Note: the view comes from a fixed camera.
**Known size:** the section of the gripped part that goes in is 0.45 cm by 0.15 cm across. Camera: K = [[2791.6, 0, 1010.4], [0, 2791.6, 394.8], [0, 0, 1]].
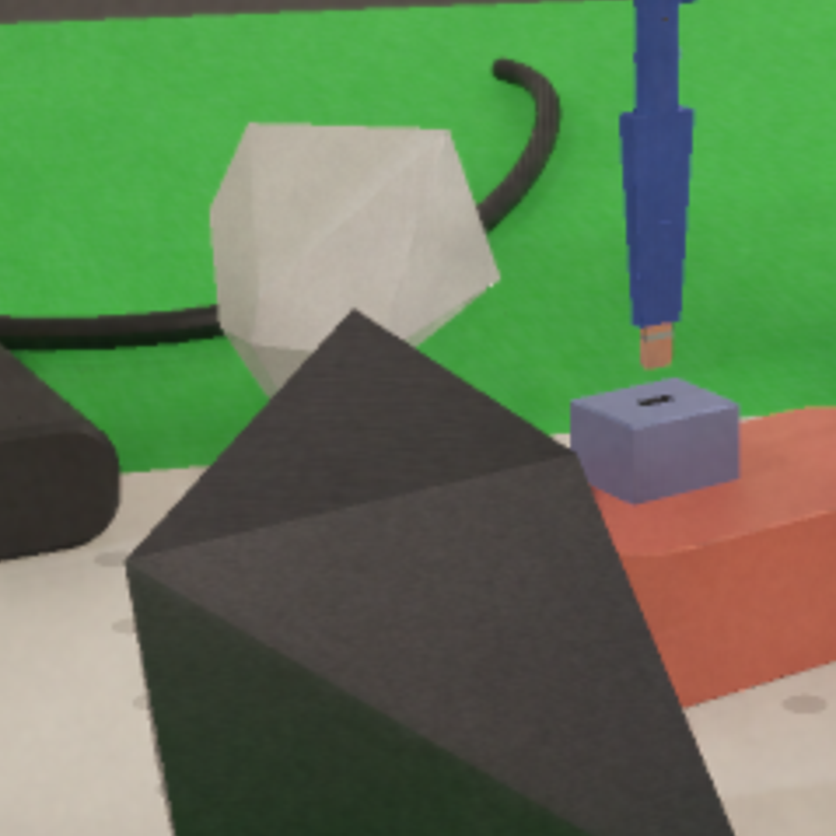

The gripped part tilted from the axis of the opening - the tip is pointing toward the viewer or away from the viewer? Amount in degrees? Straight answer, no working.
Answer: toward, 0.1°
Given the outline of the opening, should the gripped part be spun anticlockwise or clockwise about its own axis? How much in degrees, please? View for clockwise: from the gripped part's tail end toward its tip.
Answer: Hard to tell from this view: probably between 38.0° clockwise and 11.0° anticlockwise. I'd look again from closer, or from another side.
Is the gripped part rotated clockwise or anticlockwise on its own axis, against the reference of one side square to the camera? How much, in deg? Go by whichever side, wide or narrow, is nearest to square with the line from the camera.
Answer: Unclear from this view: somewhere between 6.0° anticlockwise and 55.0° anticlockwise. A closer look or another angle would help.
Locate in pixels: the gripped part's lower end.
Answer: (656,366)
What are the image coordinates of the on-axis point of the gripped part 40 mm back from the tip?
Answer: (656,73)
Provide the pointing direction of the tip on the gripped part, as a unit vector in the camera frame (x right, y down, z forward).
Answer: [-0.04, 0.95, 0.30]
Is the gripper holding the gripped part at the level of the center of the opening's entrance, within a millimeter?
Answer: no
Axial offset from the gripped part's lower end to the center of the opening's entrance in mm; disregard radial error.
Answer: 4.8 mm
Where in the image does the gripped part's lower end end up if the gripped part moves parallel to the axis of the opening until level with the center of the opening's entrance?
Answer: (656,400)
